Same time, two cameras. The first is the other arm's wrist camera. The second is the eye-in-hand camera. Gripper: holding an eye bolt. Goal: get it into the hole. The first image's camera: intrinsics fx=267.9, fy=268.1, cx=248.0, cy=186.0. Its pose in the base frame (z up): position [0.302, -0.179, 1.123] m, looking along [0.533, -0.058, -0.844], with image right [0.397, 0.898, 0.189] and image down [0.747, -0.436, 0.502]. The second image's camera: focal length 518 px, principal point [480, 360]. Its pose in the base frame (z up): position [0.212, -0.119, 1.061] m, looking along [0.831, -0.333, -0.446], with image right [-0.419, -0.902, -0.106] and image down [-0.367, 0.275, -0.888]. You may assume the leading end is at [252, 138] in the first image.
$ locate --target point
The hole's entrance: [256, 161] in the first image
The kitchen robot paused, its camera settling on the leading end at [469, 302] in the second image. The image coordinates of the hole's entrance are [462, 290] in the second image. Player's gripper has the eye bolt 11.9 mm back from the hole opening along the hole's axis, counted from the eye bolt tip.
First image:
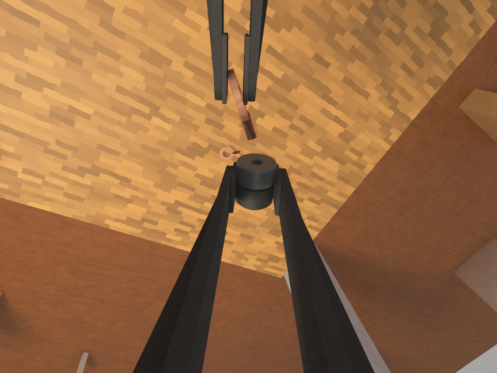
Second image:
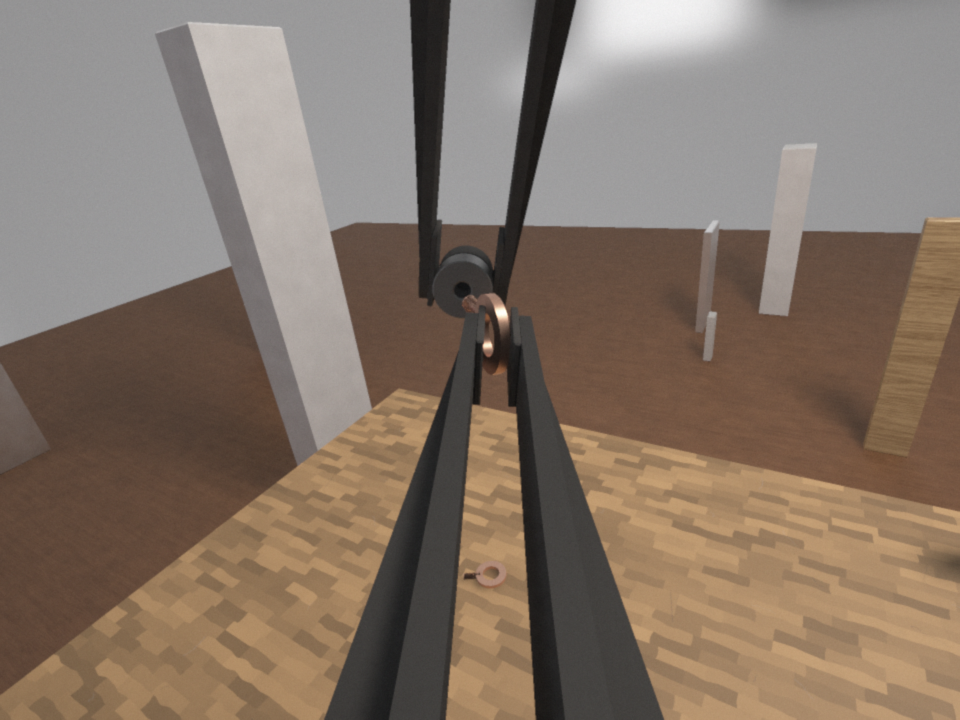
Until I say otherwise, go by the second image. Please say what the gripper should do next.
Swing the eye bolt's tail end 22 degrees left and 4 degrees toward the camera, pivoting on its leading end. Move the eye bolt 0.0029 m left and 0.0007 m away from the camera. Then slide it straight in.
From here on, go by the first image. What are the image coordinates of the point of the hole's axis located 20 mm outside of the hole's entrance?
[259, 122]
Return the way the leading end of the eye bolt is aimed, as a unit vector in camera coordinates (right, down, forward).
[0.31, 0.86, 0.41]
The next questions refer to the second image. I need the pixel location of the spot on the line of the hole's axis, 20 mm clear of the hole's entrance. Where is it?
[458, 311]
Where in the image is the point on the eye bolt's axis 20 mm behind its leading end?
[491, 333]
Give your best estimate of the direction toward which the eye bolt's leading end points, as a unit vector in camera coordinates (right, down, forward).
[-0.32, -0.53, 0.79]
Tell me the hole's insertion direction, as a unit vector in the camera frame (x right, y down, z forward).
[0.03, -0.43, 0.90]
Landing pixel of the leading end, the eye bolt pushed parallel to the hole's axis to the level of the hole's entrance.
[471, 290]
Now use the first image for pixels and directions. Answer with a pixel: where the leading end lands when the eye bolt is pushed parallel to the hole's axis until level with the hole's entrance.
[250, 161]
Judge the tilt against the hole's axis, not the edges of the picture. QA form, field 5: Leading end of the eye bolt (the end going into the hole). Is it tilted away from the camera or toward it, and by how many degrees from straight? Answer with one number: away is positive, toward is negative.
-6°
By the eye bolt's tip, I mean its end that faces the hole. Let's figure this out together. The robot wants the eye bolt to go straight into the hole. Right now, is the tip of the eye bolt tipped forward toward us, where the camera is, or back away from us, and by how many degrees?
Forward toward us, 6 degrees.
